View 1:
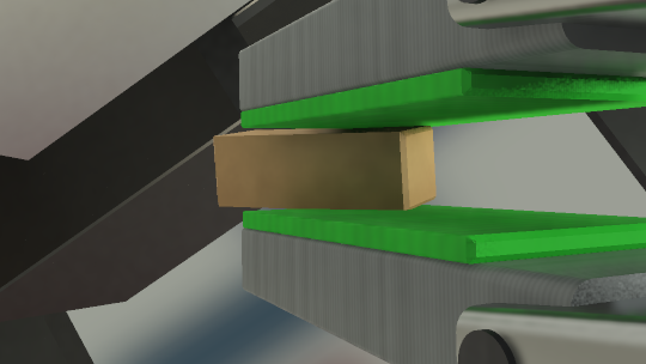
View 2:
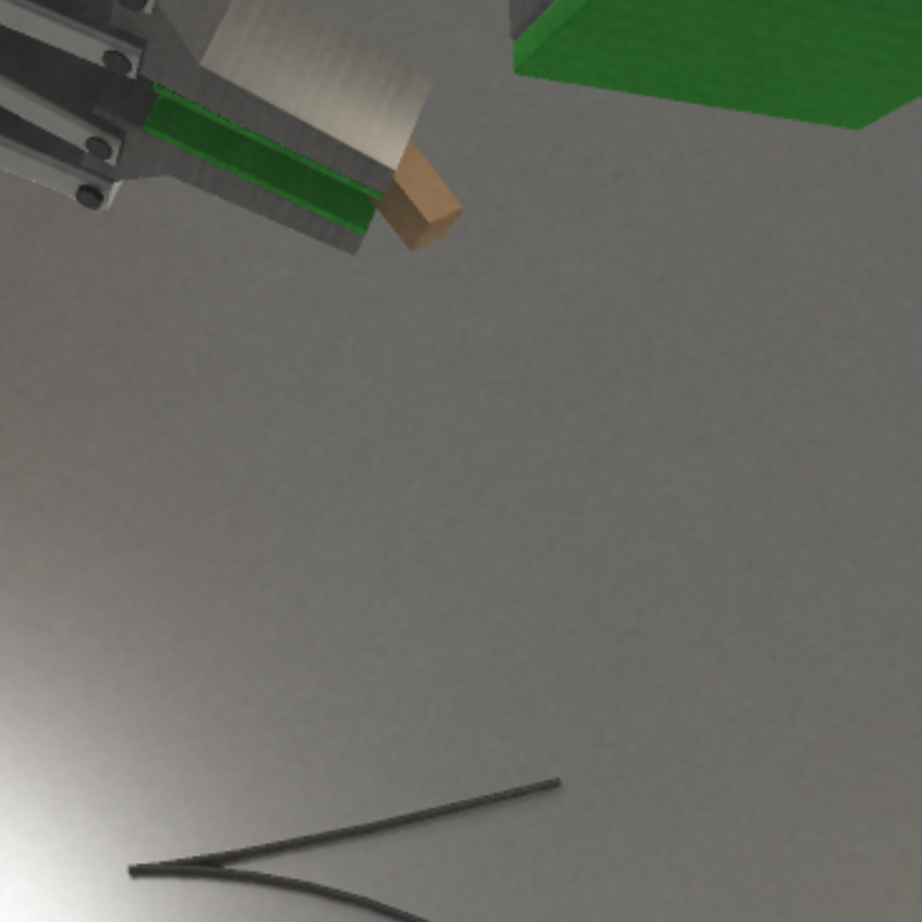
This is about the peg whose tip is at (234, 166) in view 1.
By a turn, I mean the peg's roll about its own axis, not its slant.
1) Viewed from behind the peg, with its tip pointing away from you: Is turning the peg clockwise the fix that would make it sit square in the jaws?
Yes
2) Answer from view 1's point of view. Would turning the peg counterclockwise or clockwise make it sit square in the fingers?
Clockwise
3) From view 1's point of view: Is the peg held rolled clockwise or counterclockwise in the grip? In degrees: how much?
Counterclockwise, 7°
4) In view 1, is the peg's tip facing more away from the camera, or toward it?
Away
